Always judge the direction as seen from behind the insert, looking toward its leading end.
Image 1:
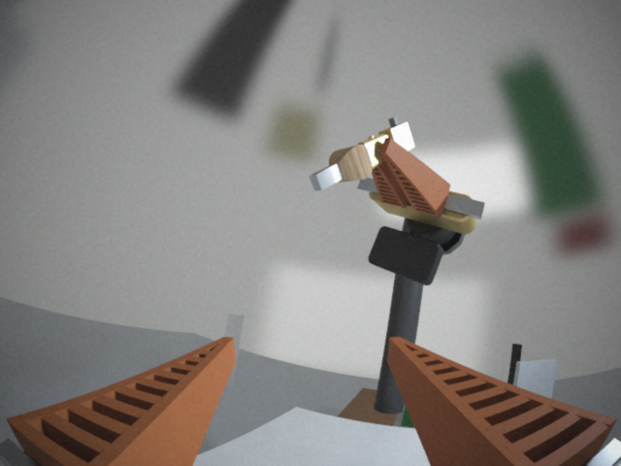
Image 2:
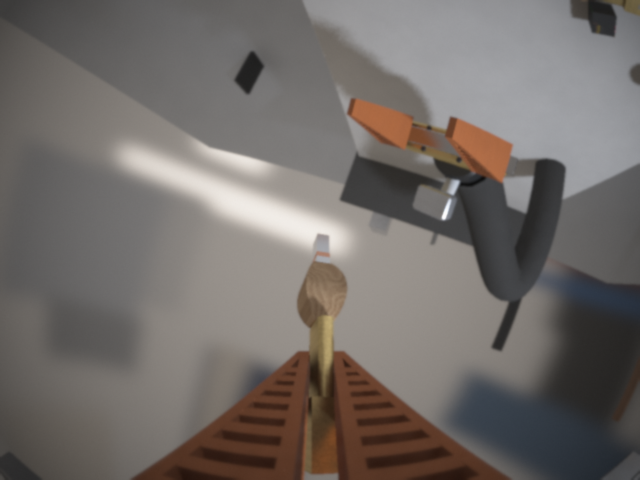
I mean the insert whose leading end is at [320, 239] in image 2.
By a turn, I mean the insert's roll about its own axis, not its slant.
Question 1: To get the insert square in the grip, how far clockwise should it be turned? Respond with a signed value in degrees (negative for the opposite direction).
-15

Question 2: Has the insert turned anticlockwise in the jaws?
No
